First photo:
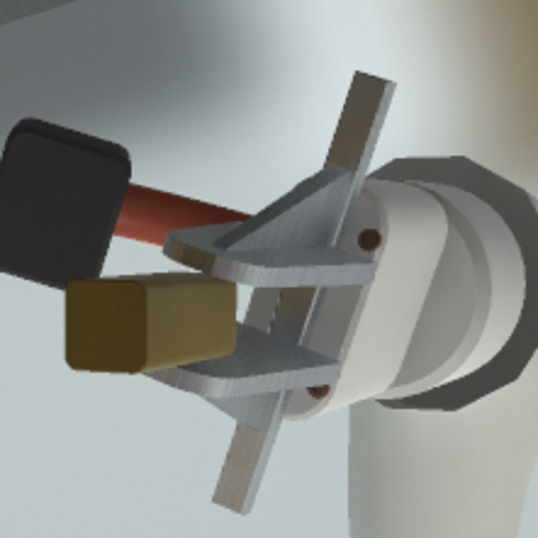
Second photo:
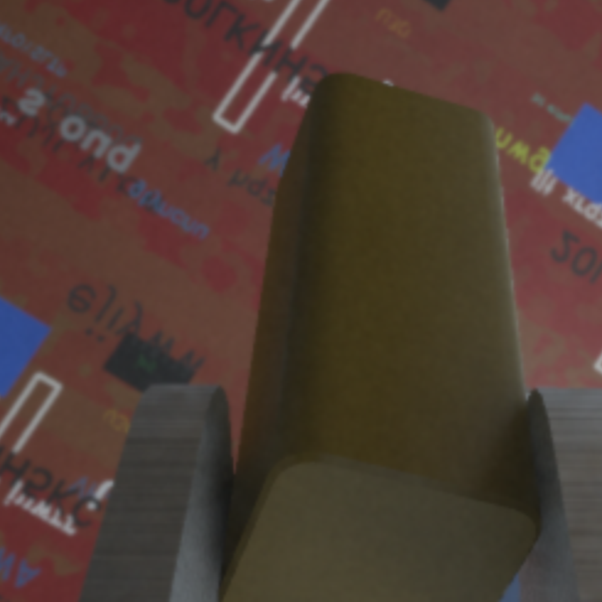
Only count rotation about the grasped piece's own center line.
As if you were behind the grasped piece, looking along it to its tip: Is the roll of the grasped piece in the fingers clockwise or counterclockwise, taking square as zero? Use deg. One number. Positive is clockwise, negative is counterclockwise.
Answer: +18

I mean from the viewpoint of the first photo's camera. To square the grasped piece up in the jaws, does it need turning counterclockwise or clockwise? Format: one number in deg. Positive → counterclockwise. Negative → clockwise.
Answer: -18

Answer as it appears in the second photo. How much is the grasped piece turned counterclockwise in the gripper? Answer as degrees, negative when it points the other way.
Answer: -18
